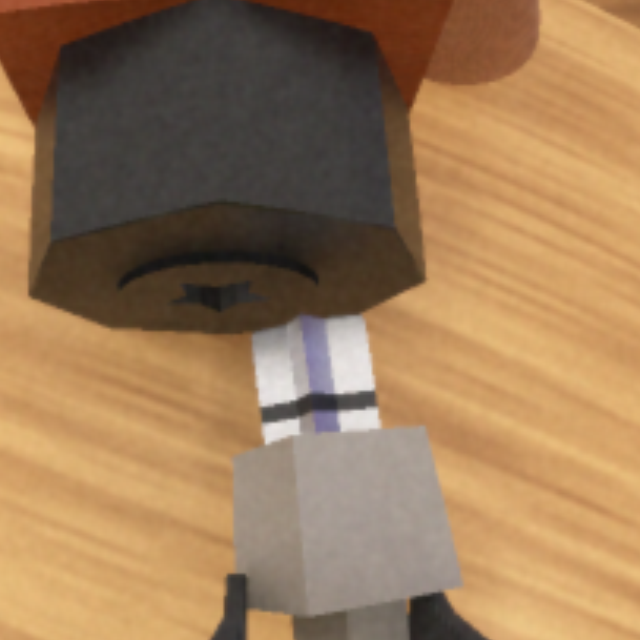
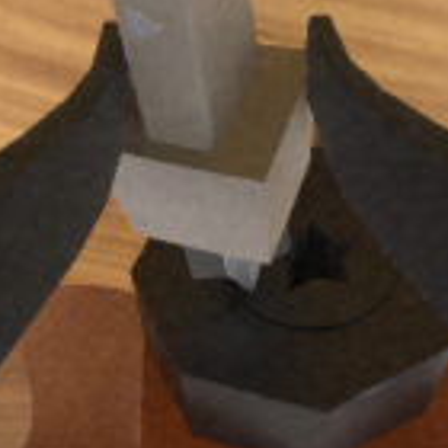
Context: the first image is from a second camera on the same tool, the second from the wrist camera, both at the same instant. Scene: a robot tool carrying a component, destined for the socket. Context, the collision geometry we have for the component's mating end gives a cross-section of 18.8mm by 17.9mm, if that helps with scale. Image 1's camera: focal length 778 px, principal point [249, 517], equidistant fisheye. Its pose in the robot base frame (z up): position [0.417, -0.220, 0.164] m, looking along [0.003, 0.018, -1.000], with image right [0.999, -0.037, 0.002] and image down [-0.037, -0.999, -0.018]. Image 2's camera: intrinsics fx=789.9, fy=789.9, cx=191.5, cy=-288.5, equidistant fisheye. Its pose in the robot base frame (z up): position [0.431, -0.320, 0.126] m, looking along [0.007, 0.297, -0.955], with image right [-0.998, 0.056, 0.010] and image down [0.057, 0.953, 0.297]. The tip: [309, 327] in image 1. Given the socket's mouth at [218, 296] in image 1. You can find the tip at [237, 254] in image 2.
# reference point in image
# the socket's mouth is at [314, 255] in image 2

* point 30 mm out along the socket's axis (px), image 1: [224, 471]
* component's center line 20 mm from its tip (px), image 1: [325, 445]
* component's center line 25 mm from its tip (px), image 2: [221, 177]
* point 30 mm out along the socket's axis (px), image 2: [321, 164]
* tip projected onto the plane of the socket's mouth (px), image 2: [238, 272]
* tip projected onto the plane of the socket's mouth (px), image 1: [307, 288]

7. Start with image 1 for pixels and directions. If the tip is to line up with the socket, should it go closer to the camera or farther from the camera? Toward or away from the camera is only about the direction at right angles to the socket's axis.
farther

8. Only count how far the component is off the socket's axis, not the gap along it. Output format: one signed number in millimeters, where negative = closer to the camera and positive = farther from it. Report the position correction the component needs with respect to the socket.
2

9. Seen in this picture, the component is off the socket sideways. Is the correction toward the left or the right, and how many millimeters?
Toward the left, 15 mm

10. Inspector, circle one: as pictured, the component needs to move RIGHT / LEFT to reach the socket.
Left

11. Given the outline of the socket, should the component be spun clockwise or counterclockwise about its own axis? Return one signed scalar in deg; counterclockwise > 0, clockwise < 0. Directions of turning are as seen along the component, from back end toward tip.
22.4

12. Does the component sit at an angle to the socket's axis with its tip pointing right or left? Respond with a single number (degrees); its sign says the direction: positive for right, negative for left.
-4.9
